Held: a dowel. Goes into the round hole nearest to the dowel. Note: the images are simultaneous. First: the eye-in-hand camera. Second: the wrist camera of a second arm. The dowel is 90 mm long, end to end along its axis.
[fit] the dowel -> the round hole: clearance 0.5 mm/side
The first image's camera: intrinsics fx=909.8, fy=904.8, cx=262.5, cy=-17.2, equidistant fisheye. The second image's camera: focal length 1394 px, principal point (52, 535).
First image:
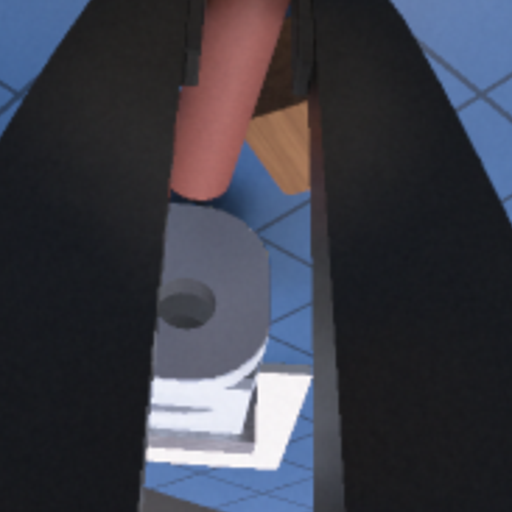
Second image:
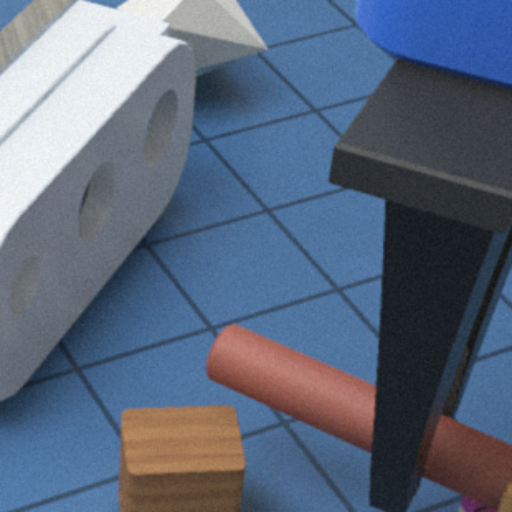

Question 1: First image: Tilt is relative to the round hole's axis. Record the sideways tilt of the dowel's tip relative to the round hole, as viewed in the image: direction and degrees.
Left, 7°
